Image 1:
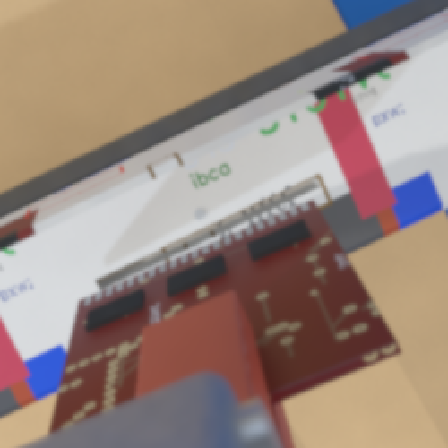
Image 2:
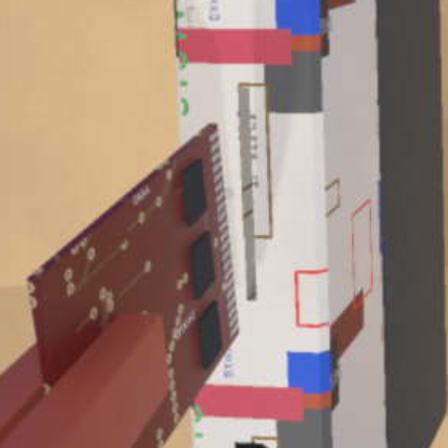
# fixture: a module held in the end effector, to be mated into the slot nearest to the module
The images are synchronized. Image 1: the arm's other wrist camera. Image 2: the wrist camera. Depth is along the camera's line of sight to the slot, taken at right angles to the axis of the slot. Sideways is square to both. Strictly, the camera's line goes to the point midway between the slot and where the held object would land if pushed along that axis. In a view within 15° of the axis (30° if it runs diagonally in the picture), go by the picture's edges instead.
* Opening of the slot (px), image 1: (208, 233)
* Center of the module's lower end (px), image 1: (195, 254)
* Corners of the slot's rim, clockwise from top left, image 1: (94, 280), (315, 176), (320, 186), (100, 290)
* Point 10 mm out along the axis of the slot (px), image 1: (215, 244)
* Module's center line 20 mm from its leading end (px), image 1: (200, 298)
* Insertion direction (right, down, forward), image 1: [-0.08, -0.14, 0.99]
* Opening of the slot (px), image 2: (247, 194)
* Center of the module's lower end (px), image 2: (225, 230)
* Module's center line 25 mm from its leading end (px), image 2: (164, 301)
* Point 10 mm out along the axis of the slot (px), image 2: (223, 211)
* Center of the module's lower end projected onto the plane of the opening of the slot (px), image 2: (249, 213)
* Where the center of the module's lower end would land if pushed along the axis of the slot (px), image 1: (189, 242)
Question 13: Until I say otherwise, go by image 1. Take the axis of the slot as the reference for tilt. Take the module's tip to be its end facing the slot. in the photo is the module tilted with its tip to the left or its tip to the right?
right
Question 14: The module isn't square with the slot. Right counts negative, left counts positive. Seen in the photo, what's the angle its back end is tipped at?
4°
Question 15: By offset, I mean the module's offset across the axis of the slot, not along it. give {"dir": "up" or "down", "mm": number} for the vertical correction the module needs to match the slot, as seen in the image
{"dir": "up", "mm": 2}
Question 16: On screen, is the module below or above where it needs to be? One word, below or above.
below
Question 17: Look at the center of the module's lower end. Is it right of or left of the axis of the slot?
Left
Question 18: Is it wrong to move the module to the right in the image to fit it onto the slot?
No
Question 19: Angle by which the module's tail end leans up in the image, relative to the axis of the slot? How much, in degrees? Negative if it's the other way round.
-8
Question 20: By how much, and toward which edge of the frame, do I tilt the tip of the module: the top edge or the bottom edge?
8° toward the bottom edge
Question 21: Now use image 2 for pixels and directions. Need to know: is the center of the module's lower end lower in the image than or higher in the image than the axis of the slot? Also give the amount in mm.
Lower, 3 mm
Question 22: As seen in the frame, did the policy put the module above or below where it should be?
Below
